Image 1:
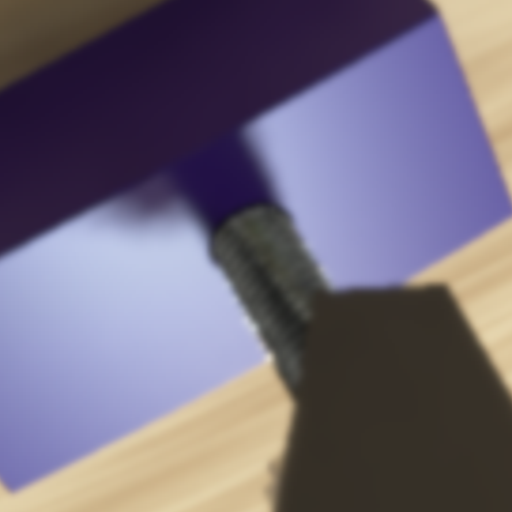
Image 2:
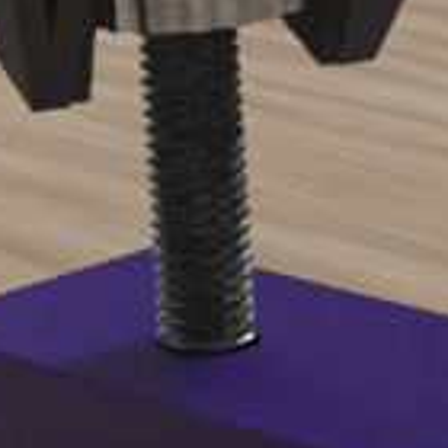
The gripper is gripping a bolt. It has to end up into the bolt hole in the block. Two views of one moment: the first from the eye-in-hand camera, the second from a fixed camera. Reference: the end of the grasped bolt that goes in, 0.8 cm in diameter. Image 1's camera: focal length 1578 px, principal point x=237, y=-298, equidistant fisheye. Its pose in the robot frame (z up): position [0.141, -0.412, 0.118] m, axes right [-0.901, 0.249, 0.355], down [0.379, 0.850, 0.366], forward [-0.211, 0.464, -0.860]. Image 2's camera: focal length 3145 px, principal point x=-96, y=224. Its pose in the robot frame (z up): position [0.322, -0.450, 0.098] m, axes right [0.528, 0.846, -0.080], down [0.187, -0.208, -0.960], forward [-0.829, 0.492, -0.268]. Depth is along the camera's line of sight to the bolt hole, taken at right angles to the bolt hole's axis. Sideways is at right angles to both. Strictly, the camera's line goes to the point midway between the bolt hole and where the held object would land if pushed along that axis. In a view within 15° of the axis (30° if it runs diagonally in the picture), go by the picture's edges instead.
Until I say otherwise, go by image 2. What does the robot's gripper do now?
It's lined up and straight, so push it straight in.
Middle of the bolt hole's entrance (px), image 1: x=251, y=238
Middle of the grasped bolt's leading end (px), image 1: x=252, y=239
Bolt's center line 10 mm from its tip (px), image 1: x=295, y=312
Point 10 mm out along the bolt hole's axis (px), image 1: x=294, y=311
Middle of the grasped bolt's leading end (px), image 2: x=207, y=338
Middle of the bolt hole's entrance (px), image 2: x=208, y=340
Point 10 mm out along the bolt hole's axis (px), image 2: x=201, y=219
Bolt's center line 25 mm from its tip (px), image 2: x=188, y=30
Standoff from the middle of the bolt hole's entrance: 0.2 mm
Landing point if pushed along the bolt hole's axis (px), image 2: x=207, y=340
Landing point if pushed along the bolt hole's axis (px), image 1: x=251, y=238
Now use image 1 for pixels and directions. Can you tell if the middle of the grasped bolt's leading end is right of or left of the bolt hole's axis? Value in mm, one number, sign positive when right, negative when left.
0.0
